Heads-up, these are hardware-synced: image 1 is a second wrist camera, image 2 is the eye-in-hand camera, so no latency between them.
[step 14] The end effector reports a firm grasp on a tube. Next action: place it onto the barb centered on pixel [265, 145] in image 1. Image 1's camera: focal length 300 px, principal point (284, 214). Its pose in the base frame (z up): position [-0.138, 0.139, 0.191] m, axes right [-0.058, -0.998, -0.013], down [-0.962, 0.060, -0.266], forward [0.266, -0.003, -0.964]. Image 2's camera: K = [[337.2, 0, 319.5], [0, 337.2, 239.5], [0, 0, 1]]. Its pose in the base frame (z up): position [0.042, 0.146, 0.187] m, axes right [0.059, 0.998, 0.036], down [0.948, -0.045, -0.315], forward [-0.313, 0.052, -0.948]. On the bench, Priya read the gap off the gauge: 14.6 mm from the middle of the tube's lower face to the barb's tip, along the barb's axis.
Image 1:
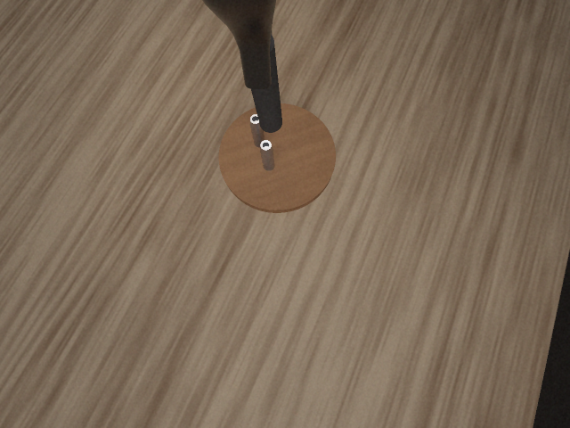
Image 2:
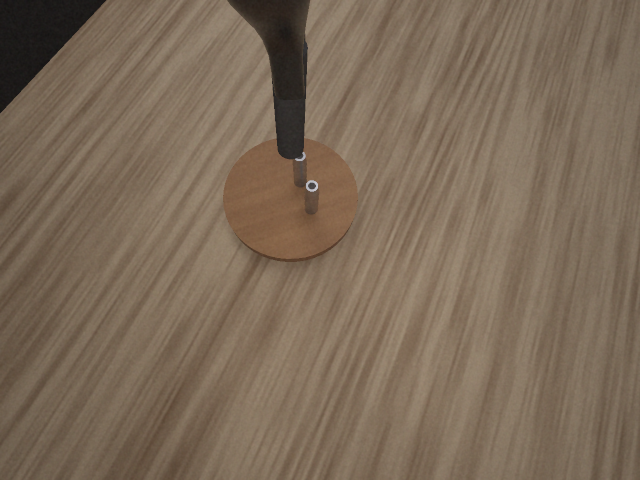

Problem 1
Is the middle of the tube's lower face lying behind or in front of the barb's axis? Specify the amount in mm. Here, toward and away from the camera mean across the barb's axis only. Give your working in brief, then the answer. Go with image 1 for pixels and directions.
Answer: Image 1: lower end at (271, 122), barb at (265, 145)
Image 2: lower end at (290, 148), barb at (299, 155)
Let g be the gap along the axis, d the offset away from image 1's camera, and s the offset to the right in image 1
s ≈ 4.4 mm
In image 1 it looks 11.2 mm out along the axis: 0.48 g + 0.88 d - 0.02 s = 11.2
In image 2 it looks 3.4 mm out along the axis: 0.54 g - 0.84 d - 0.06 s = 3.4
Solving: g = 14.5 mm, d = 4.9 mm
=> 4.9 mm behind

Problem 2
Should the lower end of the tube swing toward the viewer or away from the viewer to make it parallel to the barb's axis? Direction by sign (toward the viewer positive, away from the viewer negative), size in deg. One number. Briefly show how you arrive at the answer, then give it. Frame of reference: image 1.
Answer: If it were straight, the tube would be seen about 32° from end-on
It's seen about 31° from end-on
Its tail end leans 32 - 31 = 1° toward the viewer, so its lower end points away from the viewer
=> 1
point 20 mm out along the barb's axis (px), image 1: (263, 126)
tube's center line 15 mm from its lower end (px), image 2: (290, 127)
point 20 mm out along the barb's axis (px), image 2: (298, 131)
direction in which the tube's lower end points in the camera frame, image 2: [-0.07, 0.35, 0.93]
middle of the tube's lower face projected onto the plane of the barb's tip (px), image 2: (291, 164)
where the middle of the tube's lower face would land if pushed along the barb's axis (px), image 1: (272, 136)

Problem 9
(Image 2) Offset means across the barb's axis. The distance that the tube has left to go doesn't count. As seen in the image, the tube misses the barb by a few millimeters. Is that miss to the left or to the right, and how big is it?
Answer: To the left, 4.1 mm
